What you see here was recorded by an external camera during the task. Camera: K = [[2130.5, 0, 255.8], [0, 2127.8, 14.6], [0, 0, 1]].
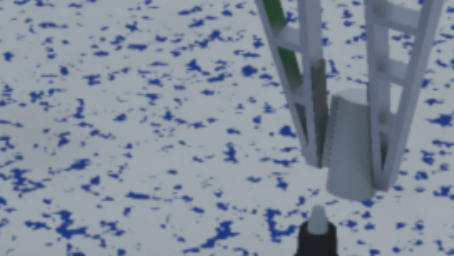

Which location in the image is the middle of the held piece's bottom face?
x=350, y=191
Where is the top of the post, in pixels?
x=318, y=208
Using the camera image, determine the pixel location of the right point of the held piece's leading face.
x=375, y=195
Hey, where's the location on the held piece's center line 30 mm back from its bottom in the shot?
x=364, y=102
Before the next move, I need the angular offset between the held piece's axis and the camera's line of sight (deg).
70.2 deg
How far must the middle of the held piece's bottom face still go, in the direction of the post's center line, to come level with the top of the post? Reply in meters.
0.0018 m
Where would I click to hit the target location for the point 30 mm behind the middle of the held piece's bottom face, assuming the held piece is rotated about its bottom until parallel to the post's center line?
x=354, y=109
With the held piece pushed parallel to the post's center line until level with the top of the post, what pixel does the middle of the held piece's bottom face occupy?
x=350, y=196
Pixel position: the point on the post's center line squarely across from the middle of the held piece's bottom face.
x=318, y=203
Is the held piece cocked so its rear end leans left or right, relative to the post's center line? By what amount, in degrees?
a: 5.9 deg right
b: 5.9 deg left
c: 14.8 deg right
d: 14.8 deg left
a
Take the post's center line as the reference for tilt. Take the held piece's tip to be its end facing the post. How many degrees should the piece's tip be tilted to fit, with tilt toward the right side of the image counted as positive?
5.9°
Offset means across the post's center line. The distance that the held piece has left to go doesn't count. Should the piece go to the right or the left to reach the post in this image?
The left
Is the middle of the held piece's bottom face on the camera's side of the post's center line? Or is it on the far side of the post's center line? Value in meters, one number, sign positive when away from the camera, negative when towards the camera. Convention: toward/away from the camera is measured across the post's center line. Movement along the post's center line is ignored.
0.0077
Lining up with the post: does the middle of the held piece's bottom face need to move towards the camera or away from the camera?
Towards
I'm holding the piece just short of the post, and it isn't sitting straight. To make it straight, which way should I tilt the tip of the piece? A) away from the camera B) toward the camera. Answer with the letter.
A
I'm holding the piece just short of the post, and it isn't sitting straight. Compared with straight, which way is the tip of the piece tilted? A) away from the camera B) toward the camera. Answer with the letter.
B
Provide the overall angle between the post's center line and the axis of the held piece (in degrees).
12.6 deg
